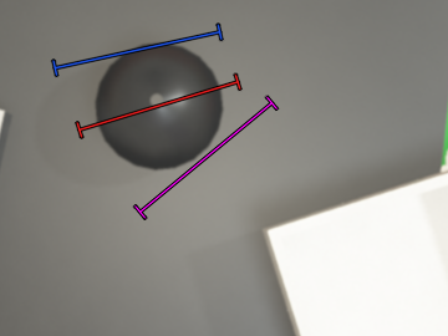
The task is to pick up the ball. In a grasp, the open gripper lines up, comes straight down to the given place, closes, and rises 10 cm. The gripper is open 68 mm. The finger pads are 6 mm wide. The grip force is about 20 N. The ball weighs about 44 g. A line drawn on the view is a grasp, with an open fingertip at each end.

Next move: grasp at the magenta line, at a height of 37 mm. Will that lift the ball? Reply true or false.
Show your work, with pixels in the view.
Open fingertips: (140, 212) and (271, 103)
Way in: clear.
Between the pads: nothing. They close 3 mm to the side of it.
Answer: false
